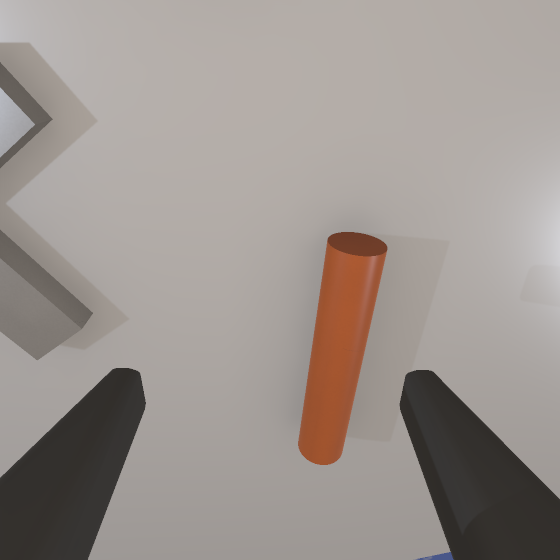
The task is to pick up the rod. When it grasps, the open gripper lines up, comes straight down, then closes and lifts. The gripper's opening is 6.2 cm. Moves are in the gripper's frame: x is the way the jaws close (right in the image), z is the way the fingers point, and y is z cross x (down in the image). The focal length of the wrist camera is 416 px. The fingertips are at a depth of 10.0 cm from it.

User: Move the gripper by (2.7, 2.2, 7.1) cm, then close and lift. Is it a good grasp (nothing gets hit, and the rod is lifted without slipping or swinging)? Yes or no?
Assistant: Yes

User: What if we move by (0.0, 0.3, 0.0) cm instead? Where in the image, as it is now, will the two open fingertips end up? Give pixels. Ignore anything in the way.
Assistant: (144, 397) and (400, 399)

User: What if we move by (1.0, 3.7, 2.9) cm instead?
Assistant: (212, 410) and (393, 411)

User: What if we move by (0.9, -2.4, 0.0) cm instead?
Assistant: (169, 302) and (461, 305)

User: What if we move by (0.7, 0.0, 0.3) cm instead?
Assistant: (174, 379) and (425, 381)

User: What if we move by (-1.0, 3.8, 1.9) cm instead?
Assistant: (146, 435) and (339, 436)

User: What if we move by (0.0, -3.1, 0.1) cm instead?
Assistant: (123, 268) and (424, 271)

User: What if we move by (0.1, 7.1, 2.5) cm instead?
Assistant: (193, 483) and (358, 483)
